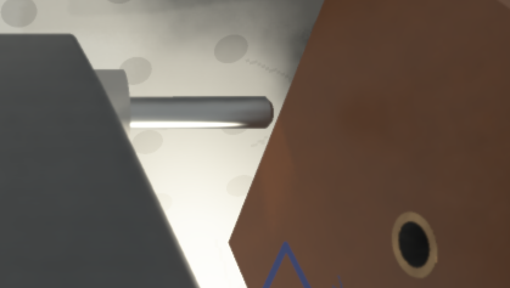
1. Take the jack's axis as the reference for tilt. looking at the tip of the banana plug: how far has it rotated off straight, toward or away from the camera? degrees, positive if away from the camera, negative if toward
-6.0°

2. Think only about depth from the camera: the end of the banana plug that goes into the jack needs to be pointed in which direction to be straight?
Away from the camera

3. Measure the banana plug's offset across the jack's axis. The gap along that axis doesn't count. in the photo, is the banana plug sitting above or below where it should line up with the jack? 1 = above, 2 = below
1

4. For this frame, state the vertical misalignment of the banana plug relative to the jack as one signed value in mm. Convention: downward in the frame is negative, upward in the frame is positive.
+13 mm

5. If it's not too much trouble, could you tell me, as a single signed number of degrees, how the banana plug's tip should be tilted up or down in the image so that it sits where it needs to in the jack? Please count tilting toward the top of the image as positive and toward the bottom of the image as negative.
-2.4°

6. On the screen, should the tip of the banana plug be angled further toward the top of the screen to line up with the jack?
No

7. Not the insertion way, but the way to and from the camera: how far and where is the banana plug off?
17 mm too far from the camera

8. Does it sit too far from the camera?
Yes.
